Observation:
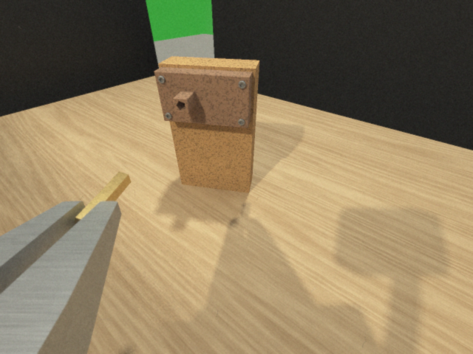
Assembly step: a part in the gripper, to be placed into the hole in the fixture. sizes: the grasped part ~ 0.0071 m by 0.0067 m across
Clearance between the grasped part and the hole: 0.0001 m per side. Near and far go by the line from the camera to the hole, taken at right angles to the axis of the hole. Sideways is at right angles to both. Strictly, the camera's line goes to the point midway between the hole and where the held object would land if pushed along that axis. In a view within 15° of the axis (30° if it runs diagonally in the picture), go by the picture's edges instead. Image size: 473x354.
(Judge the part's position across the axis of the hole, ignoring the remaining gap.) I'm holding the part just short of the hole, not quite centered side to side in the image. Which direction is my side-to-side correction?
Leftward.

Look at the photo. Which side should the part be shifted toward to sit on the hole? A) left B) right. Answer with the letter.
A

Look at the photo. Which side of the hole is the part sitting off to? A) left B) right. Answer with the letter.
B
